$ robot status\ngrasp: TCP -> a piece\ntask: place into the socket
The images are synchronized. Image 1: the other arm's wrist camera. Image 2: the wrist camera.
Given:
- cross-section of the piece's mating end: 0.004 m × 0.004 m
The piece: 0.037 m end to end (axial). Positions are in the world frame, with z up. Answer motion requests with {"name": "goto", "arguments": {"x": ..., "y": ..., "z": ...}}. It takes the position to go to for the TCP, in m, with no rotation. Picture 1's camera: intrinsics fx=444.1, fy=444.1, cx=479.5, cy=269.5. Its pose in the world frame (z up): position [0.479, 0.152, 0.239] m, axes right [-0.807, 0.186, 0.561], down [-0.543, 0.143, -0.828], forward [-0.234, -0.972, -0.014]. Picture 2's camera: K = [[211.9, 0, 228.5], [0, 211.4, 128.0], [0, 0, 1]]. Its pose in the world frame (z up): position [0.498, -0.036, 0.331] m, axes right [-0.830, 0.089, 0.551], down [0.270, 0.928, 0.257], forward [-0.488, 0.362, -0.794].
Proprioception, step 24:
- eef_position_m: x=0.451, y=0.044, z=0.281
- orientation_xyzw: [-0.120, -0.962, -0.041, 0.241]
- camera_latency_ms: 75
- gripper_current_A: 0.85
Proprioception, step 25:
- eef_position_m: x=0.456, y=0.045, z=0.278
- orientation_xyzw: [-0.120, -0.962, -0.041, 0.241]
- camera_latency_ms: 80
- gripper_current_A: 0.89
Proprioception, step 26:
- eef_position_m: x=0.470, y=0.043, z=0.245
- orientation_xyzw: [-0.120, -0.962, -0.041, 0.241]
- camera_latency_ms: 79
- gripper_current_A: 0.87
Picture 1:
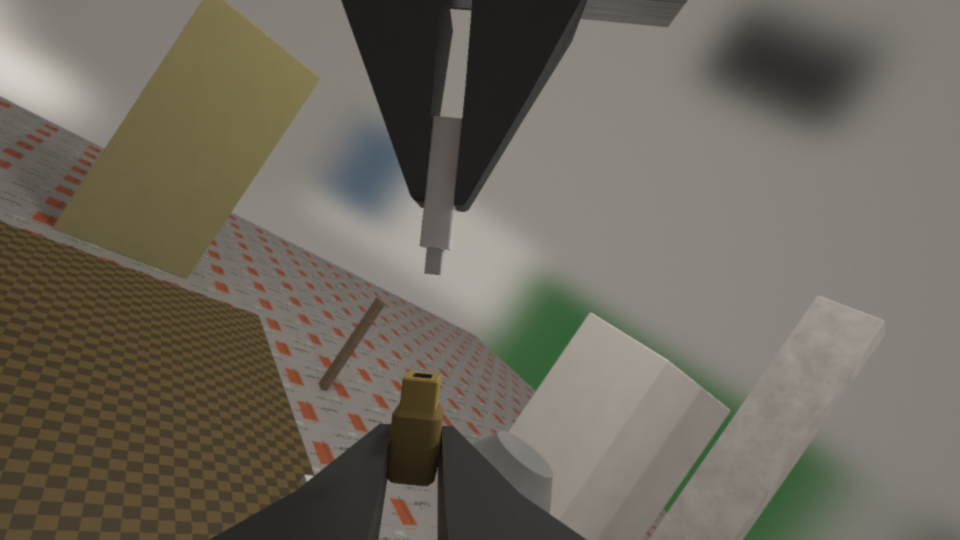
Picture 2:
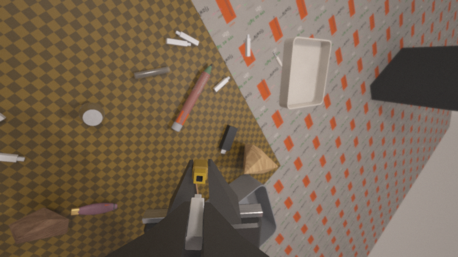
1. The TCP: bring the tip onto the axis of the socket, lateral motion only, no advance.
{"name": "goto", "arguments": {"x": 0.470, "y": 0.043, "z": 0.245}}

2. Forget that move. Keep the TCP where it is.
{"name": "goto", "arguments": {"x": 0.470, "y": 0.043, "z": 0.245}}

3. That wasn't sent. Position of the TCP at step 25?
x=0.456, y=0.045, z=0.278
